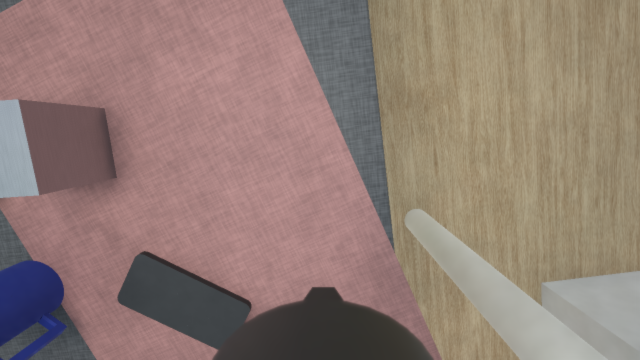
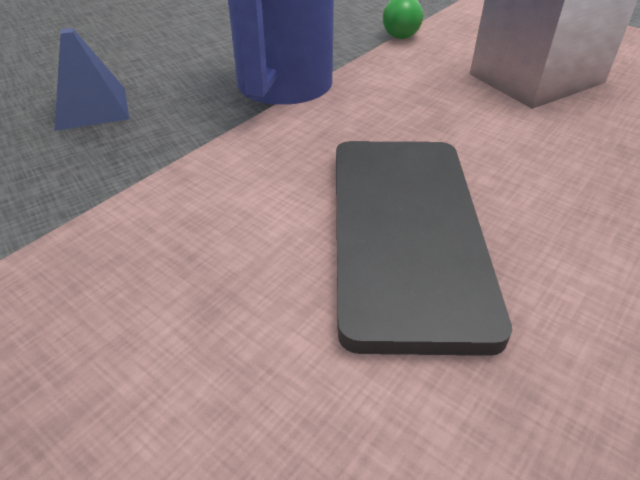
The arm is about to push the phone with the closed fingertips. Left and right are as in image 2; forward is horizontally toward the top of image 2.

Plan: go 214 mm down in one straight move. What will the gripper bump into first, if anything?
The table
